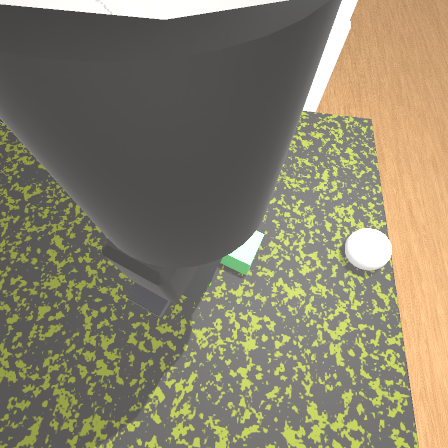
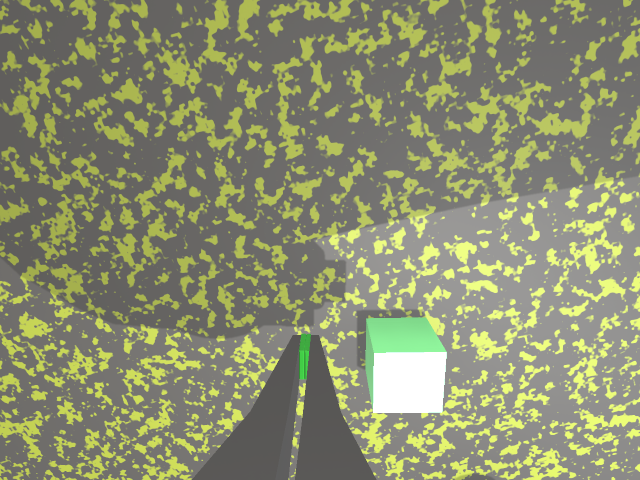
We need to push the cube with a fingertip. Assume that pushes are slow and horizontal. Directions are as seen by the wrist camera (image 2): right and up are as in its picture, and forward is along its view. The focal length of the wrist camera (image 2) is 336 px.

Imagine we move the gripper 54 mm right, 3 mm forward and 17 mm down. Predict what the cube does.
It slides along with almost no turn.

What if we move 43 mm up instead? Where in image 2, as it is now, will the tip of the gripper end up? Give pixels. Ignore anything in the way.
(306, 261)

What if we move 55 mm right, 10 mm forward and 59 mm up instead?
(408, 231)

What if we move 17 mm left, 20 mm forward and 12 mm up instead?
(277, 314)
